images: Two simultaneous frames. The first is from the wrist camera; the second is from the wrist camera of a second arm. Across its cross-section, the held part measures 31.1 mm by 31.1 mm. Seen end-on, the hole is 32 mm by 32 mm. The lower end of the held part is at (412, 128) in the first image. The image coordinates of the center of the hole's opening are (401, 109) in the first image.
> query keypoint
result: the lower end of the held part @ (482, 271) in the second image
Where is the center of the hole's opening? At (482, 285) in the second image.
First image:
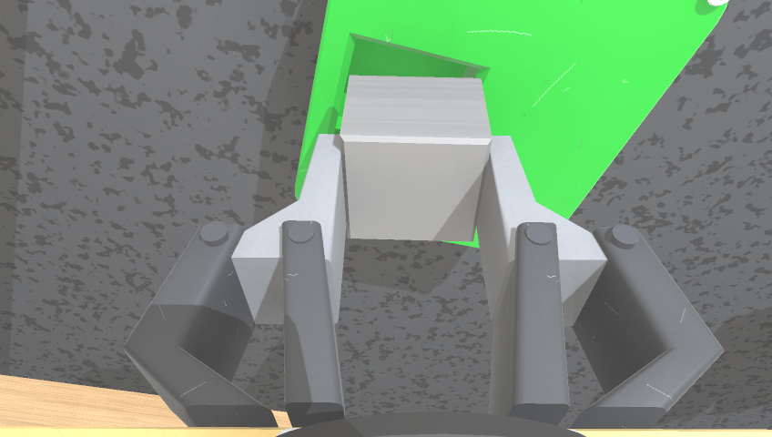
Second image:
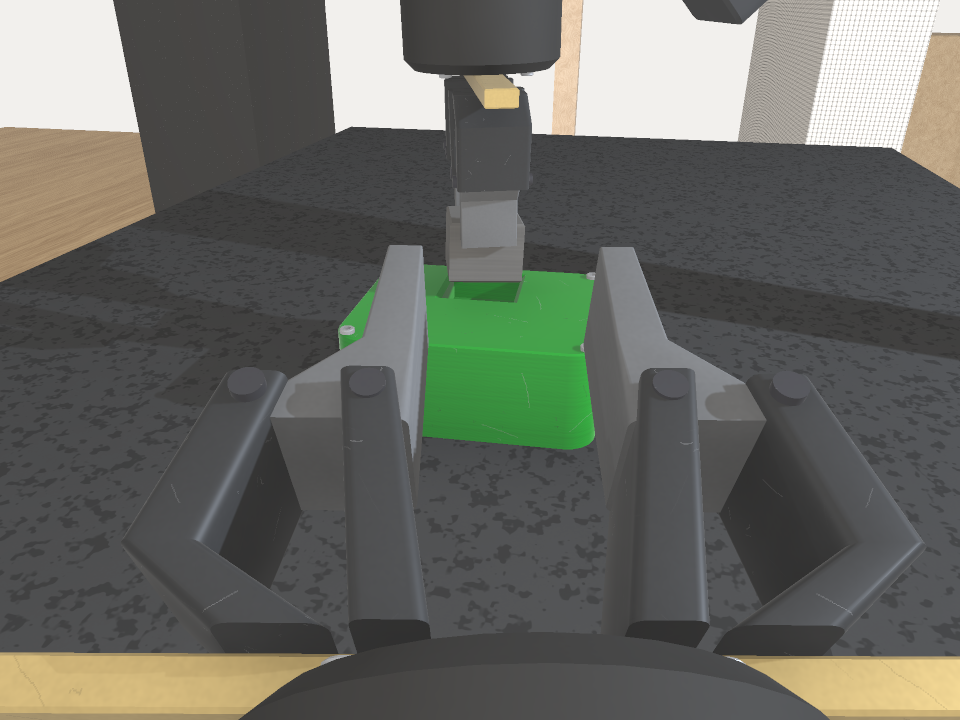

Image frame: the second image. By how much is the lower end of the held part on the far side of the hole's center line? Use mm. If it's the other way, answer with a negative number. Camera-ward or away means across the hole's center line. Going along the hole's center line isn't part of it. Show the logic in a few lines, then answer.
The second image: leading end at (482, 271), hole at (482, 285)
The first image: leading end at (412, 128), hole at (401, 109)
Let g be the gap along the axis, d the offset away from the second image's camera, and s the offset to the right in the second image
s ≈ 0.0 mm
In the second image it looks 6.3 mm out along the axis: 0.93 g + 0.35 d = 6.3
In the first image it looks 2.8 mm across the axis (right is positive): -0.99 d + 0.12 s = 2.8
Solving: g = 7.8 mm, d = -2.8 mm
So: -2.8
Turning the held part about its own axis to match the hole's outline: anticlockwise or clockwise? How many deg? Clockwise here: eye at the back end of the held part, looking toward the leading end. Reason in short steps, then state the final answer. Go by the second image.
Across its leading end, its midline runs from (449, 271) to (514, 271)
Matched to the hole, that would run from (449, 268) to (514, 274)
So it's rolled about 14° anticlockwise
So: Clockwise, 14°
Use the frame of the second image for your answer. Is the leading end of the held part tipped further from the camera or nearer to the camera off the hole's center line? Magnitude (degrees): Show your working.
Leading end at (482, 271)
10 mm back along its center line: (482, 249)
If it were straight, that would be at (482, 249)
The difference has a component of 0.1 px further from the camera
At about 0.71 px/mm, that's 0.1 / 0.71 = 0.1 mm
Its back end leans asin(0.1 / 10) = 1° that way, so its leading end points nearer to the camera
So: Nearer, 1°
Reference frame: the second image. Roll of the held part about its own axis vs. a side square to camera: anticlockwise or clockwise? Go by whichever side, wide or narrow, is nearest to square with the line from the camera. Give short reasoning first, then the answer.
Across its leading end, its midline runs from (449, 271) to (514, 271)
Square to the camera, that would run from (449, 269) to (514, 272)
So it's rolled about 6° anticlockwise
So: Anticlockwise
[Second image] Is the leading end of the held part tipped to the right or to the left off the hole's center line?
Left
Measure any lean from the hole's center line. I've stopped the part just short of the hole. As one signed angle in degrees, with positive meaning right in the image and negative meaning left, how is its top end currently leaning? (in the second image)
2°
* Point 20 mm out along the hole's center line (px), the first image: (401, 158)
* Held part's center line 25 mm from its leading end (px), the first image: (412, 194)
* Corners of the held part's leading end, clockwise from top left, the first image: (353, 76), (476, 79), (463, 173), (358, 170)
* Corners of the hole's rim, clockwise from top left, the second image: (454, 271), (520, 275), (512, 300), (440, 296)
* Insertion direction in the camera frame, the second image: [-0.01, 0.89, 0.45]
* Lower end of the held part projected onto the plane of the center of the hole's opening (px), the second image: (481, 287)
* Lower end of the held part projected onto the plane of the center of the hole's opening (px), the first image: (412, 111)
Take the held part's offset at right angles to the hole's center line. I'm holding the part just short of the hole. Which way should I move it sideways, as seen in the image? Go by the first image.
Left.
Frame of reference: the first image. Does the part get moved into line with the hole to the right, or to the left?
left
